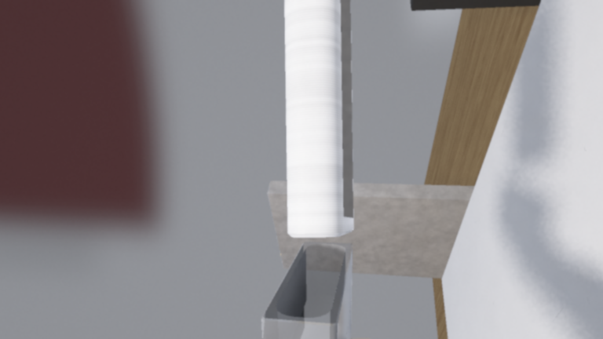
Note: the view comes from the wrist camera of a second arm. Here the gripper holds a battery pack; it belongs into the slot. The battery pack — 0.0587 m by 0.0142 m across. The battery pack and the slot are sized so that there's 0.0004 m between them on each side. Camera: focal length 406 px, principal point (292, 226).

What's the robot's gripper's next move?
Swing the battery pack's tail end 15.3 degrees to the near side, pivoting on its tip. Move the battery pack 3.2 mm left. Then slide it straight in.
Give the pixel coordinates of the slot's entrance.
(316, 272)
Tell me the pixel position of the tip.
(326, 233)
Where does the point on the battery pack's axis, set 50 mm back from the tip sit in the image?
(324, 73)
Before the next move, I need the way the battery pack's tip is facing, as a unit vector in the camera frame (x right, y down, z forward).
[0.01, 1.00, 0.01]
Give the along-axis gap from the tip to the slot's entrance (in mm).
13.1 mm
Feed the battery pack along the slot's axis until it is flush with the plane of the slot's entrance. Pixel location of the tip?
(326, 272)
